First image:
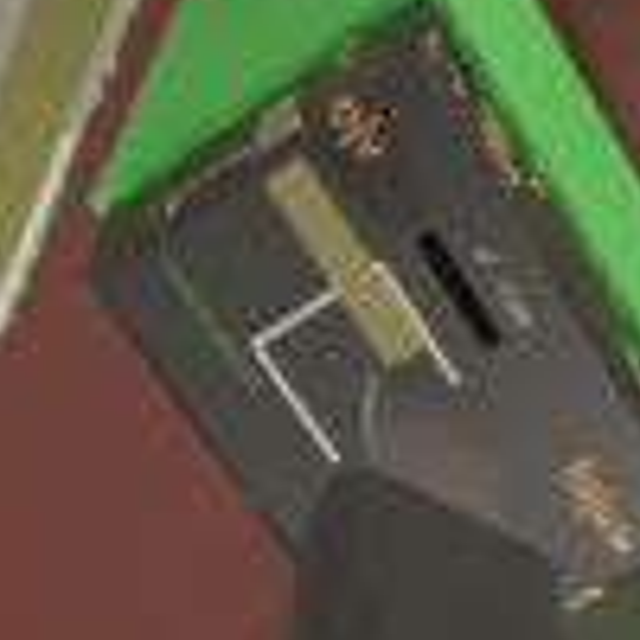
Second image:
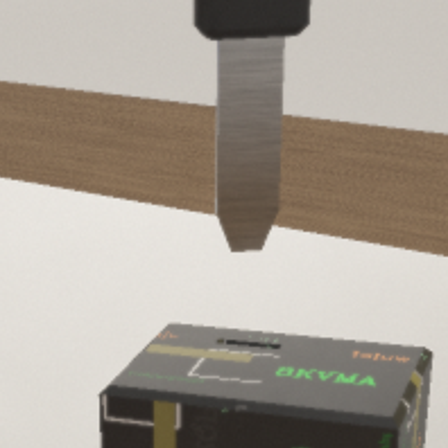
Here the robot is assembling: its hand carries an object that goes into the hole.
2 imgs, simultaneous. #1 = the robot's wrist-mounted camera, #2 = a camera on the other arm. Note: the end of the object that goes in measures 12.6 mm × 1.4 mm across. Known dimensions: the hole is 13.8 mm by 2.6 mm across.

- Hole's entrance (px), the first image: (459, 290)
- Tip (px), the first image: (432, 378)
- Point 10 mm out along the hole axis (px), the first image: (460, 322)
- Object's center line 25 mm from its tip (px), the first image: (432, 480)
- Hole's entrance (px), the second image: (248, 343)
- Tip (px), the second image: (246, 251)
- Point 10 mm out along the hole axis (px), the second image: (249, 298)
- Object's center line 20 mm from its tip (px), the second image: (248, 150)
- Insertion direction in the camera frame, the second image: [0.03, 0.88, 0.47]
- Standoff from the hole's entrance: 21.0 mm
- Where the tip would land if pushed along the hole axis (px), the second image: (244, 349)
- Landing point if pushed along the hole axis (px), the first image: (432, 307)
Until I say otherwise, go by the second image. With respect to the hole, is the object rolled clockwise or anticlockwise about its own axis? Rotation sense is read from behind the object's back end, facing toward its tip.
Anticlockwise
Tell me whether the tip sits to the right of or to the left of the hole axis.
Left
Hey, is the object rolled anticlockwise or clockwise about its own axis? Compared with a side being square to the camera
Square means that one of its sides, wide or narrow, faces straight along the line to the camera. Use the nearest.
Anticlockwise
